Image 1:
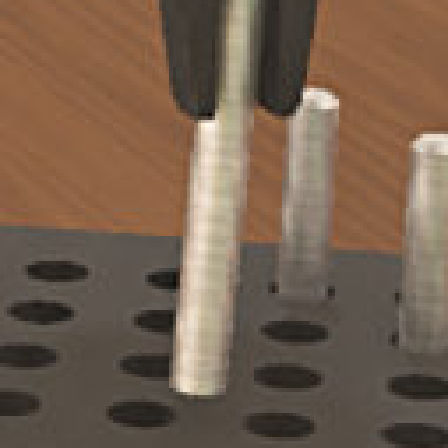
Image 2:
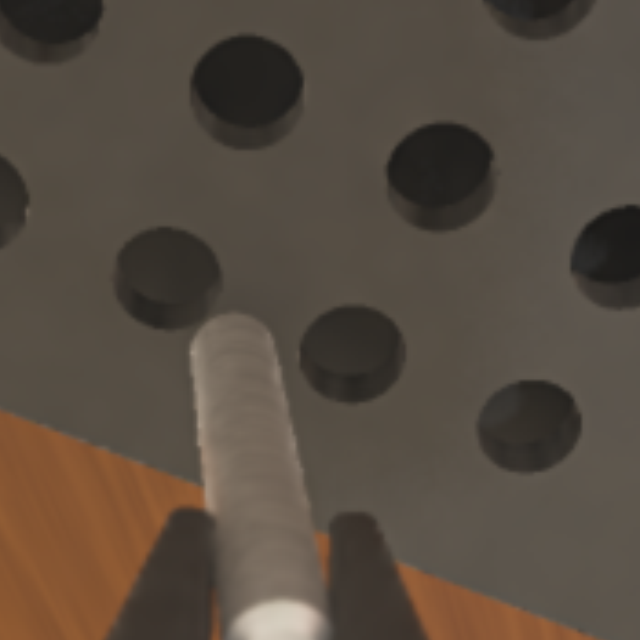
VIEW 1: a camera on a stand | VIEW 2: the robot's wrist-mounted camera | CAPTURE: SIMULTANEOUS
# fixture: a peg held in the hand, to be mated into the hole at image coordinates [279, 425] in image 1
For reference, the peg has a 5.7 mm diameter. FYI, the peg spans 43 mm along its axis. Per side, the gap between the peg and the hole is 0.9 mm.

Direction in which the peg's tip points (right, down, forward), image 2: [-0.07, -0.49, 0.87]
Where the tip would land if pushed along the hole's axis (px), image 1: x=195, y=424
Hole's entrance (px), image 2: x=352, y=355

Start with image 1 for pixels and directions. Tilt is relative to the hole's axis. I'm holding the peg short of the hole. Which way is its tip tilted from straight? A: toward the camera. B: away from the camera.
A
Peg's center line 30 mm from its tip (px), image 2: x=263, y=545
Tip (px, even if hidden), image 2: x=232, y=348
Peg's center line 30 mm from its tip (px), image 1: x=226, y=103

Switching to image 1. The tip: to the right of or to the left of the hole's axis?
Left
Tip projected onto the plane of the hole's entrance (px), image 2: x=233, y=329
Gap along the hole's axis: 3 mm

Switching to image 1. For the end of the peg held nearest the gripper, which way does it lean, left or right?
right

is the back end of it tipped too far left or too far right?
right
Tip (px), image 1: x=196, y=395

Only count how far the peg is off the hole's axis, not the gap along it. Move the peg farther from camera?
Yes

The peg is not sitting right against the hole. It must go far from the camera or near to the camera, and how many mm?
Far from the camera, by 1 mm.
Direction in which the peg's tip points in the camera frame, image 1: [-0.08, 0.98, 0.19]
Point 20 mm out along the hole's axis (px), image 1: x=290, y=236

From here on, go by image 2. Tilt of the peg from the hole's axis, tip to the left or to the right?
Left

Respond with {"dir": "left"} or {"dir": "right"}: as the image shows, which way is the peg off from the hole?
{"dir": "left"}

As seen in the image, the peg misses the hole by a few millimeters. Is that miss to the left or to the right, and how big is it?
To the left, 8 mm
